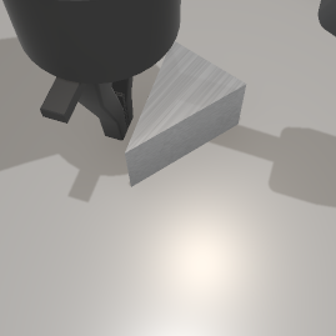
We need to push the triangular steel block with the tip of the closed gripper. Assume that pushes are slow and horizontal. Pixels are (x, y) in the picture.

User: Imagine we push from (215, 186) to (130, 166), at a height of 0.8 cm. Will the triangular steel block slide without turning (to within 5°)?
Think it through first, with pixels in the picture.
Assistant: In the picture, it goes mostly left.
The center of mass is at (181, 111). Projected to the push's height, it's at (181, 122).
The push's line passes below the center of mass.
Pushing left, below the center of mass, turns it clockwise.
Answer: No
